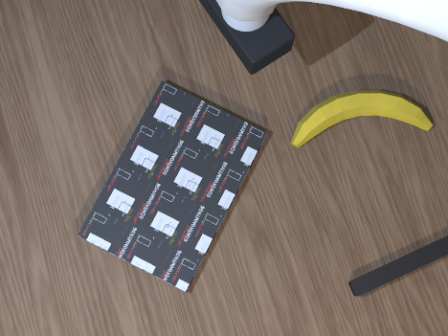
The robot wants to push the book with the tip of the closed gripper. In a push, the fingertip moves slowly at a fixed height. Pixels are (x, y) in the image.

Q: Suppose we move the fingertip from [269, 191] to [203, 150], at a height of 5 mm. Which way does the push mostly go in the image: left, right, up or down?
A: left

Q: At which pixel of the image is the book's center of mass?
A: [173, 184]

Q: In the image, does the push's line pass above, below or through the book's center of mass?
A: Above it

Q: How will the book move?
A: It slides, and turns counterclockwise by about 25° (seen from above).
